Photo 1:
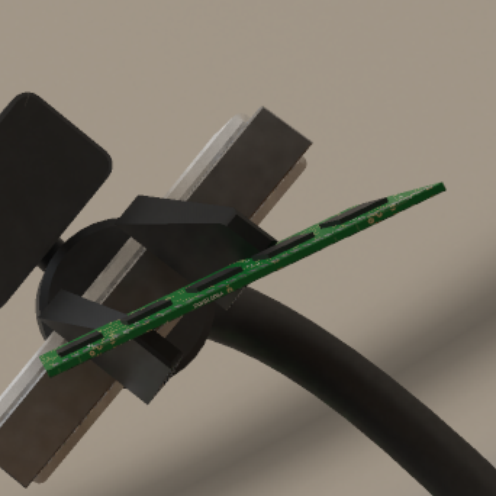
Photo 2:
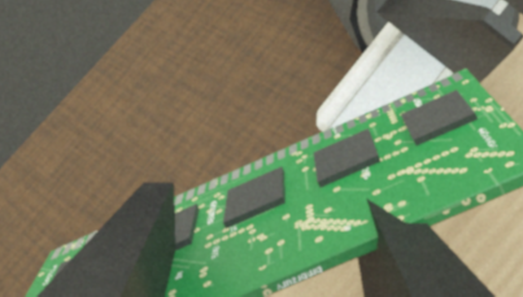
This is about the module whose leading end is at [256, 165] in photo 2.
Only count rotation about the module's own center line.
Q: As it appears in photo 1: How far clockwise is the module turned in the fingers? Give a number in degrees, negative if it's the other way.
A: 25
